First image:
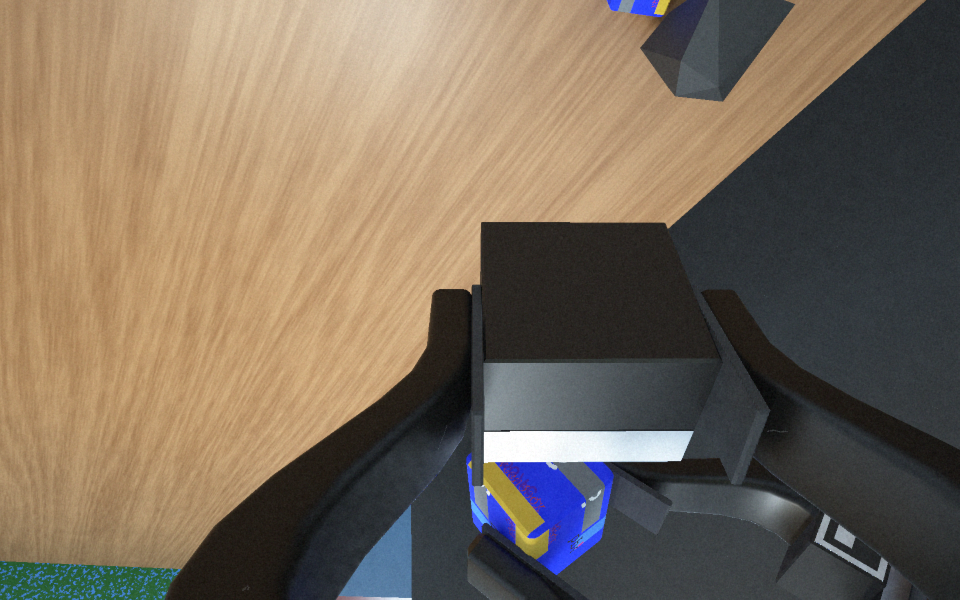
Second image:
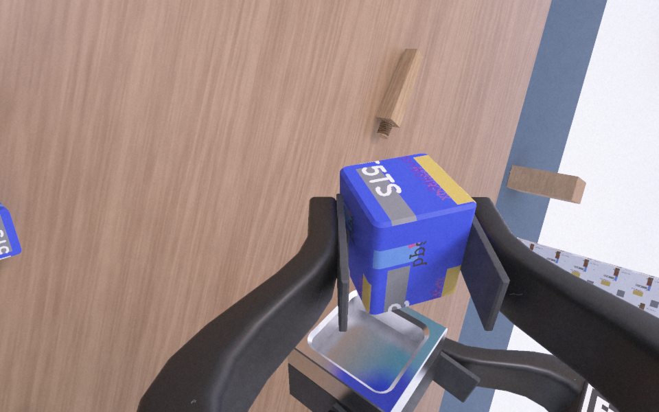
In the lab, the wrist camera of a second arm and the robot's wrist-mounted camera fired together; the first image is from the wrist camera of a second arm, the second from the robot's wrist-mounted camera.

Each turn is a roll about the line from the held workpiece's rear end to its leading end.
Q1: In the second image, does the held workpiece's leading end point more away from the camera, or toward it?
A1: away
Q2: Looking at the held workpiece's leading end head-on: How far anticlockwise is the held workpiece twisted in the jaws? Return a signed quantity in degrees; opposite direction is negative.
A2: -16.6
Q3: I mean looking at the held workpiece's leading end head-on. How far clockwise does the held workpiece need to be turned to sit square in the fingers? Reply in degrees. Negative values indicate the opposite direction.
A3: -16.6
